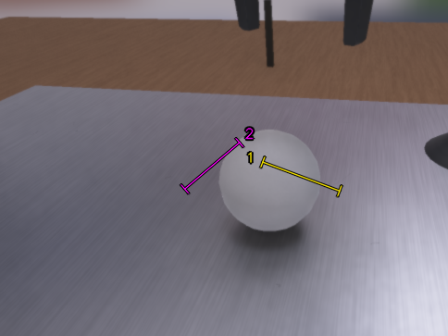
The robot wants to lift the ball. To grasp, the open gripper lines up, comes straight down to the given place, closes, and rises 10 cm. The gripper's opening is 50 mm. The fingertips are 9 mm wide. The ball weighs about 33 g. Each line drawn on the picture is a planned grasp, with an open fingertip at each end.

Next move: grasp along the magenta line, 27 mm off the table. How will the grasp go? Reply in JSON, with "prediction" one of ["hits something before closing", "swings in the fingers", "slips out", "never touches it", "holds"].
{"prediction": "never touches it"}
